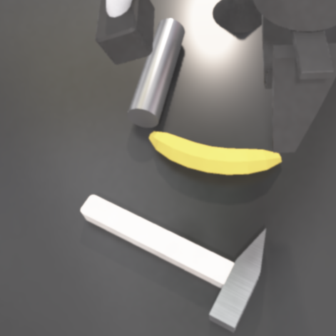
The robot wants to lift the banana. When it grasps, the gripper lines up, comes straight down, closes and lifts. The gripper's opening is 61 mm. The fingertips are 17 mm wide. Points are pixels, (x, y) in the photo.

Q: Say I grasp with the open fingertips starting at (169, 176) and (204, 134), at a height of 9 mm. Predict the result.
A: It's held firmly, and lifts cleanly.
